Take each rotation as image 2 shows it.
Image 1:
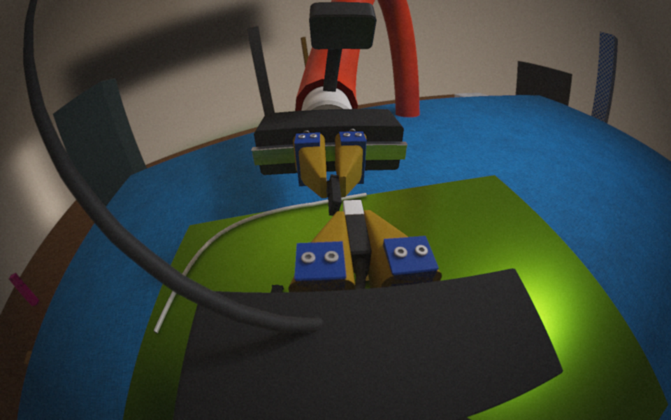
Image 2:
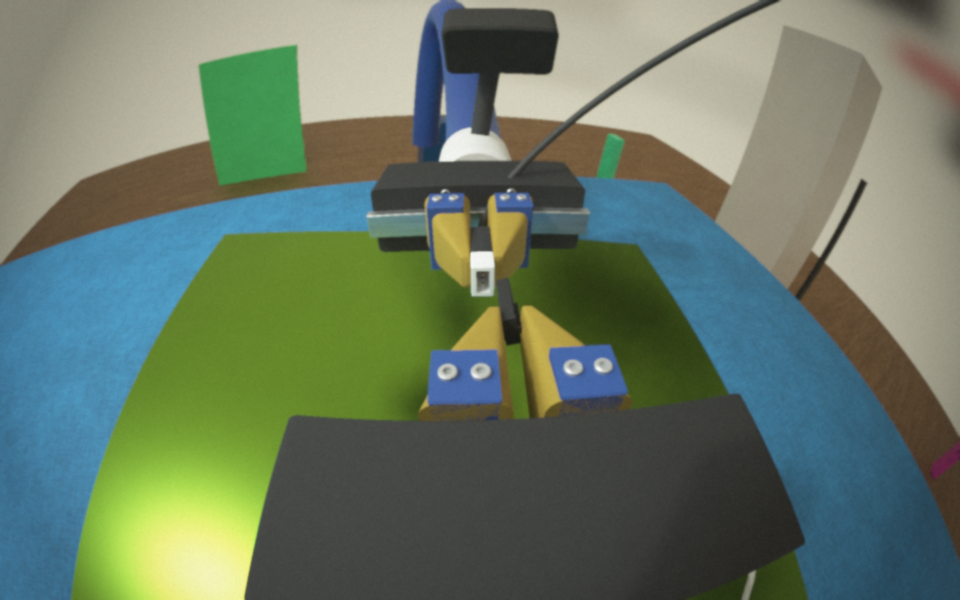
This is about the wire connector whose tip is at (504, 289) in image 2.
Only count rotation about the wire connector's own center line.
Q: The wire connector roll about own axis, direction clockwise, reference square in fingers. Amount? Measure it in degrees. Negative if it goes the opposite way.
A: -14
